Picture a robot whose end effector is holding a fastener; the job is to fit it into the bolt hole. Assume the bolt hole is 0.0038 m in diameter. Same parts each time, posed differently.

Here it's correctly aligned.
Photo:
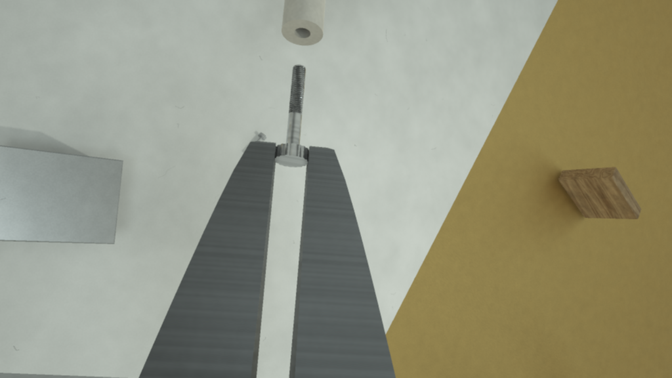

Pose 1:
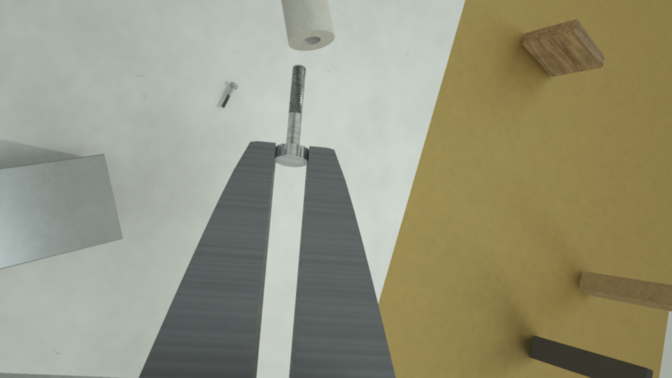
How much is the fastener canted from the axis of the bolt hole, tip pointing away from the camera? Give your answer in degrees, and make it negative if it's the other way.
12
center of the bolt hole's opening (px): (311, 40)
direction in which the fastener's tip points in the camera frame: [0.05, -0.95, 0.29]

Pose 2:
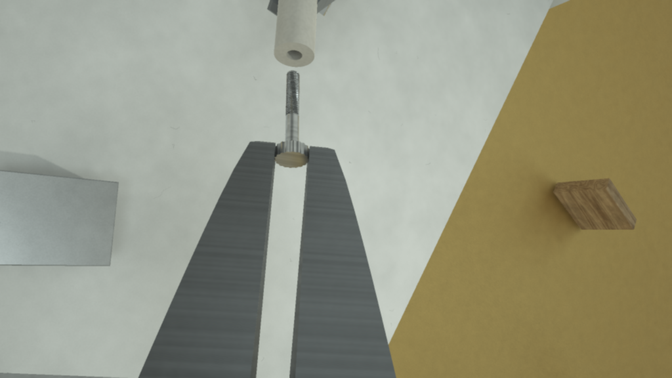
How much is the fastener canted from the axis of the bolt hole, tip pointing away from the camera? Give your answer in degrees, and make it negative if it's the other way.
6
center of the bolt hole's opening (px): (294, 55)
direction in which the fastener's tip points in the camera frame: [-0.03, -0.91, 0.42]

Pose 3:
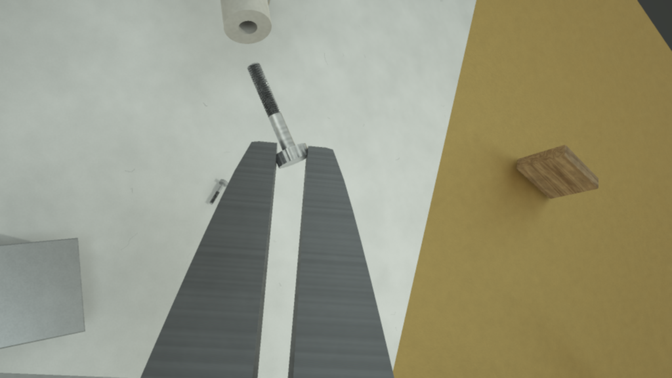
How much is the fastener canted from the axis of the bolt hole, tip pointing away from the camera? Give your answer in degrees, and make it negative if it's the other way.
-16
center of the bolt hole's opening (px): (247, 27)
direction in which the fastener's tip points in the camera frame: [-0.40, -0.92, 0.05]

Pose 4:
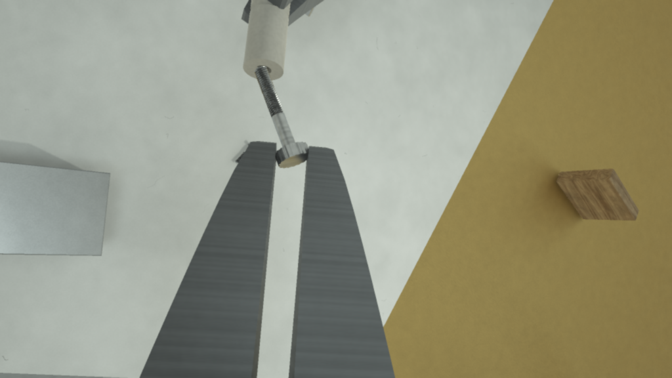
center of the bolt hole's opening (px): (263, 70)
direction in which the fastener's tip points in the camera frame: [-0.36, -0.91, 0.21]

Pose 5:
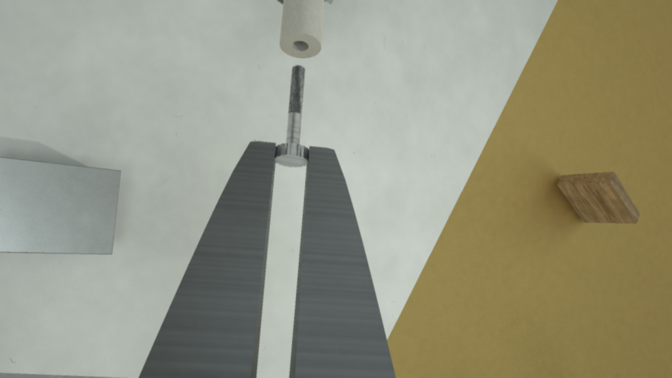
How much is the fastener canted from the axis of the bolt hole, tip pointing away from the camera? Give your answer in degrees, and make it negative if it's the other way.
0
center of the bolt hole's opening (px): (300, 46)
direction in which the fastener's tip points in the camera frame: [0.04, -0.95, 0.31]

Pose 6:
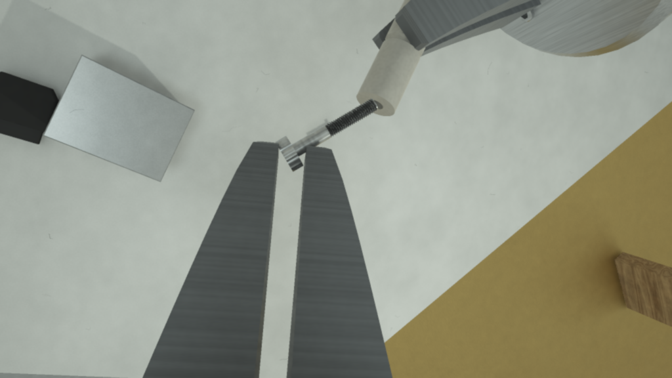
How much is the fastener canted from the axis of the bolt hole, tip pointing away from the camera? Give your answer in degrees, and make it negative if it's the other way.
-9
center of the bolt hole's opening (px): (375, 104)
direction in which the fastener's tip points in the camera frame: [0.86, -0.51, 0.06]

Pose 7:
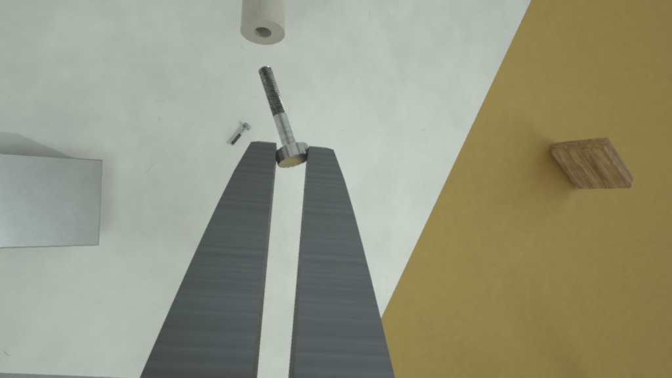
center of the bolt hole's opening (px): (262, 32)
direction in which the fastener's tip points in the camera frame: [-0.32, -0.92, 0.23]
